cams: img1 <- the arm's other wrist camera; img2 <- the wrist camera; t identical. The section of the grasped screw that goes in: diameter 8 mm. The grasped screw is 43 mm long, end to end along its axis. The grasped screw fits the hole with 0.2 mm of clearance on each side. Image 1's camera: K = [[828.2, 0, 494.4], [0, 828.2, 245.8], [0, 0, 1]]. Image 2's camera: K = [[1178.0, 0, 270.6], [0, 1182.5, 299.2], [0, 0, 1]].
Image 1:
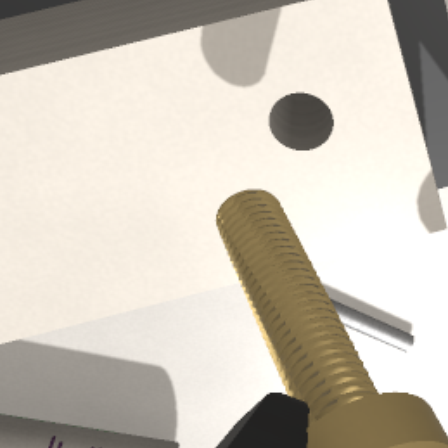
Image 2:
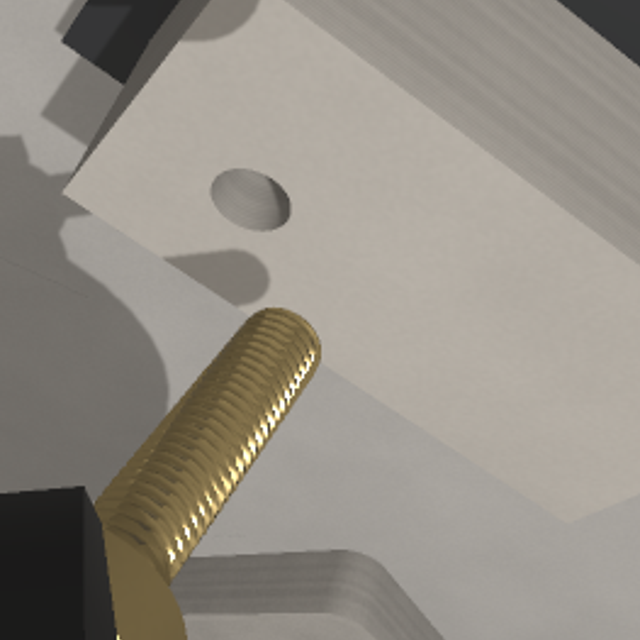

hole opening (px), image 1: [301, 122]
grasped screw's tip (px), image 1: [248, 214]
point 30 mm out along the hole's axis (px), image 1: [297, 244]
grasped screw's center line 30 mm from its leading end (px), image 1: [335, 398]
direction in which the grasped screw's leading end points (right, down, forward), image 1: [-0.47, -0.62, 0.63]
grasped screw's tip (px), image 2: [282, 344]
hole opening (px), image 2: [250, 200]
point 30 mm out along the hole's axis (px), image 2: [145, 443]
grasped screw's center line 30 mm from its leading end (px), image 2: [128, 547]
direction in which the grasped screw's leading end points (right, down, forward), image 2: [0.37, -0.44, 0.82]
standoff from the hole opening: 15.5 mm
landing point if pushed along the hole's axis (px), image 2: [325, 226]
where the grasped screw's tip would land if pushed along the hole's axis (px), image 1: [255, 155]
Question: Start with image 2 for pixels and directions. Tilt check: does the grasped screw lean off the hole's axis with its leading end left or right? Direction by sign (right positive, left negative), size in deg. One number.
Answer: +11
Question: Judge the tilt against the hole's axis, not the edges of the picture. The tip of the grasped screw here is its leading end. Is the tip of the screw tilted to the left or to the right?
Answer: The tip is tilted to the right.
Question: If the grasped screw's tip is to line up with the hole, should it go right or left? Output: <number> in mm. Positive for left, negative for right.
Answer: +7.9
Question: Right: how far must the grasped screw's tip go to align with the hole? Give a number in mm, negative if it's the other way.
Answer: -7.9
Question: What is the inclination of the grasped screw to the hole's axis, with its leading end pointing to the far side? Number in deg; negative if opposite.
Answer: +17
